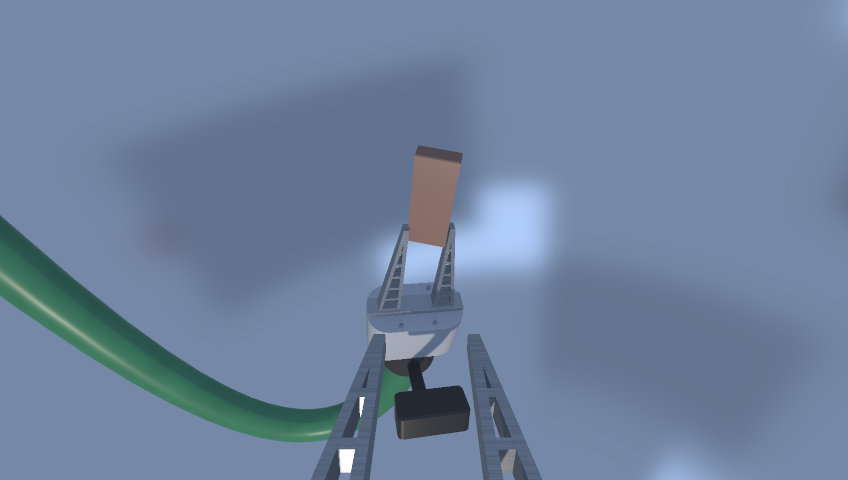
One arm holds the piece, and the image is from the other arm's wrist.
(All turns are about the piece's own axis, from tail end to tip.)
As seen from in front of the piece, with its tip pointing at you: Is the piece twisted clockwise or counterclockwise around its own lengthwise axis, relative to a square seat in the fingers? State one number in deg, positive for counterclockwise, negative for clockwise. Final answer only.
-19
